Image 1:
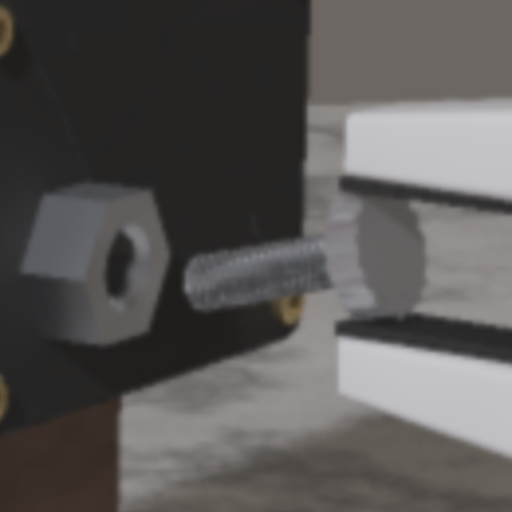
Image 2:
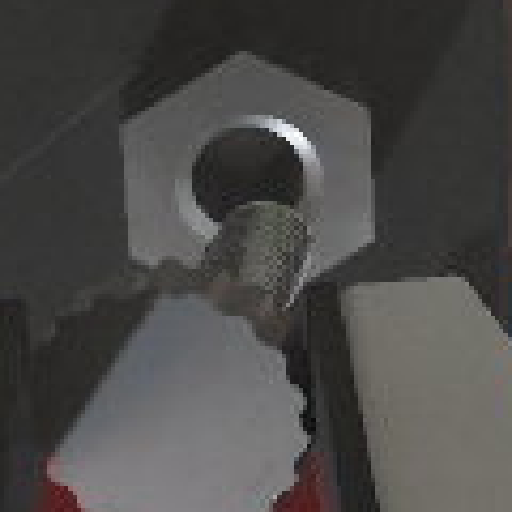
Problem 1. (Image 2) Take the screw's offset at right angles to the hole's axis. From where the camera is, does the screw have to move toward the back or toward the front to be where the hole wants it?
front
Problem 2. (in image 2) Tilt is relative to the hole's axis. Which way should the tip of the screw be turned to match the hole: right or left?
Left
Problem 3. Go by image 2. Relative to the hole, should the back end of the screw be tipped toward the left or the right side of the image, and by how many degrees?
Toward the right side, 15 degrees
